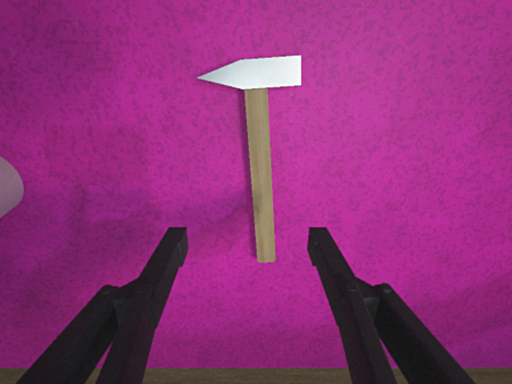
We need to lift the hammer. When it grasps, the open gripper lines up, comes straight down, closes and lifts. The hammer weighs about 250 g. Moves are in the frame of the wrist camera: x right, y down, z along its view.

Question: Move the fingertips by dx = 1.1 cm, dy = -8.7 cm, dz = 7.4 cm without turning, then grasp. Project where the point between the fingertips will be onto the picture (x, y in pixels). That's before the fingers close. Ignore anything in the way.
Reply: (262, 127)

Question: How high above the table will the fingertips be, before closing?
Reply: 0.5 cm

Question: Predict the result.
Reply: It's held firmly, and lifts cleanly.
